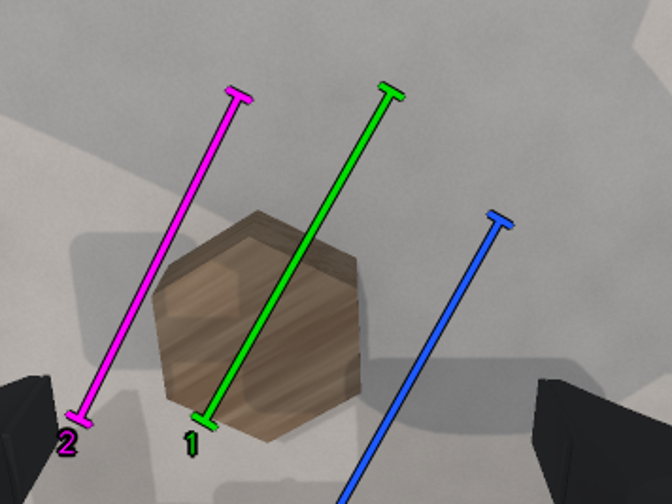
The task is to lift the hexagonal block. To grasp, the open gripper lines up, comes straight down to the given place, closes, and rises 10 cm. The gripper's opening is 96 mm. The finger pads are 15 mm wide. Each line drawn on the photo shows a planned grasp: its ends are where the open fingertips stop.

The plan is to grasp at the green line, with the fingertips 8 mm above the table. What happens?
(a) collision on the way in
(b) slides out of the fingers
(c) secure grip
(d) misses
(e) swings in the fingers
c
